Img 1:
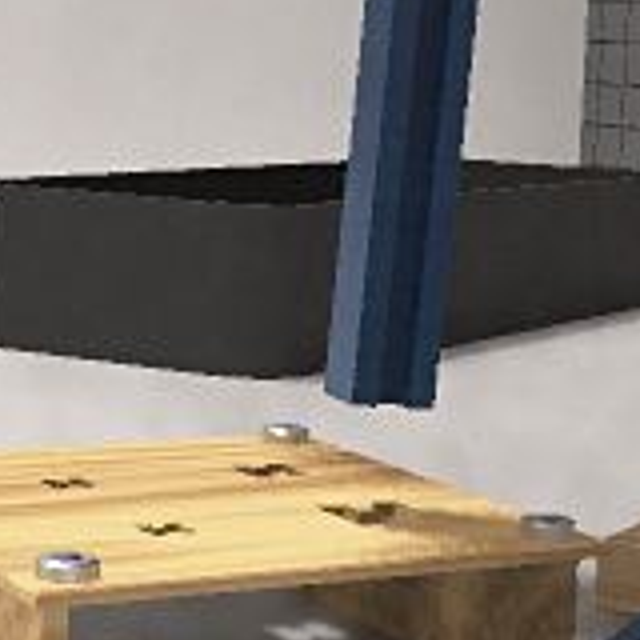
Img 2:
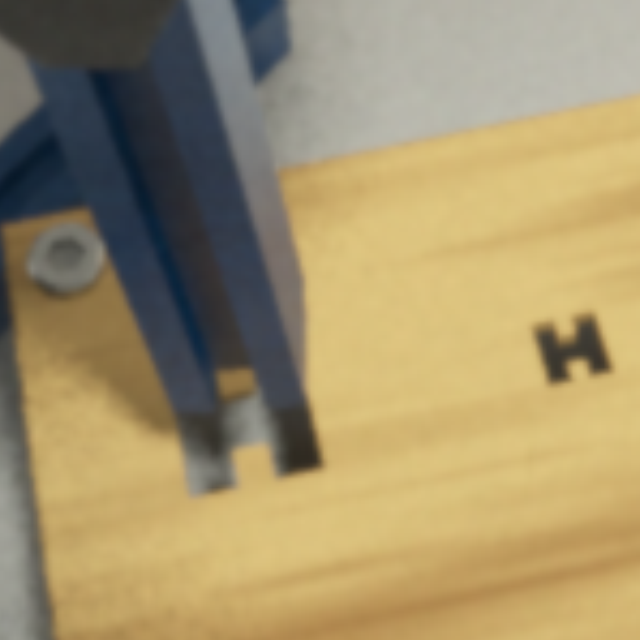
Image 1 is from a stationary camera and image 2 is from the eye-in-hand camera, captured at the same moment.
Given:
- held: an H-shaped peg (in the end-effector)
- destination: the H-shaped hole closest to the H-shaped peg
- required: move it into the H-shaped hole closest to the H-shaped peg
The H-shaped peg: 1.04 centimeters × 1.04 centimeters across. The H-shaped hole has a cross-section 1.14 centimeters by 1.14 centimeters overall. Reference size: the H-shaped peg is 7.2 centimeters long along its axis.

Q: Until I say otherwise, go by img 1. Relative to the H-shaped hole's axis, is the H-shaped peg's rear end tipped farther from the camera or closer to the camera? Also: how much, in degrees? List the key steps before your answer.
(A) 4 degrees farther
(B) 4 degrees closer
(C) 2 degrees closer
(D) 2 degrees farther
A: If it were straight, the H-shaped peg would be seen about 81° from end-on
It's seen about 83° from end-on
Its rear end leans 83 - 81 = 2° farther from the camera, so its tip points closer to the camera
Answer: D
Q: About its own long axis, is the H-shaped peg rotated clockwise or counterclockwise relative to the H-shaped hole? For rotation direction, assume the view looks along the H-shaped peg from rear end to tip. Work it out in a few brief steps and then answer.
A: Across its tip, its midline runs from [337, 399] to [418, 404]
Matched to the H-shaped hole, that would run from [340, 400] to [415, 402]
So it's rolled about 11° clockwise
Answer: Clockwise
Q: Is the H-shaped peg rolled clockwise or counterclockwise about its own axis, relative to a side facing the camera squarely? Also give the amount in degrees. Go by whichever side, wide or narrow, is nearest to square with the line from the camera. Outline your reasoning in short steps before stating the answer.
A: Across its tip, its midline runs from [337, 399] to [418, 404]
Square to the camera, that would run from [335, 397] to [421, 406]
So it's rolled about 20° counterclockwise
Answer: Counterclockwise, 20 degrees
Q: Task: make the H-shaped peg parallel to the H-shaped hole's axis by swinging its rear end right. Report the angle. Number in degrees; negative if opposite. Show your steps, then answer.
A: Tip at [378, 401]
30 mm back along its center line: [404, 152]
If it were straight, that would be at [389, 151]
The difference has a component of 15.9 px right
At about 8.43 px/mm, that's 15.9 / 8.43 = 1.9 mm
Its rear end leans asin(1.9 / 30) = 4° that way, so its tip points left
Answer: -4
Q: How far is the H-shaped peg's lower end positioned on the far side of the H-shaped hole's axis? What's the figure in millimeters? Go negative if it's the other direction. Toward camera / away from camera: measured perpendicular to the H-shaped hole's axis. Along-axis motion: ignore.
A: -0.3
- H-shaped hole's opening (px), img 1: [378, 513]
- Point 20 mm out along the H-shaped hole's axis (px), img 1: [385, 349]
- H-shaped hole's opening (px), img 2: [244, 418]
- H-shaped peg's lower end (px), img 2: [240, 346]
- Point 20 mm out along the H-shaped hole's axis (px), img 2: [225, 311]
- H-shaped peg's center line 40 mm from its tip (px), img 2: [151, 80]
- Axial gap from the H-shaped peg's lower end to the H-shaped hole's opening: 13.7 mm
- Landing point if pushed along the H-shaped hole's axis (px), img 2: [252, 417]
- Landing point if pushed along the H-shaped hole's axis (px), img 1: [373, 513]
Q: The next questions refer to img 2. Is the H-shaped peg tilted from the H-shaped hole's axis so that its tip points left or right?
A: Right
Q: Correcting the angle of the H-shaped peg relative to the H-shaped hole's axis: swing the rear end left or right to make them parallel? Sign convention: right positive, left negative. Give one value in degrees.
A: +4
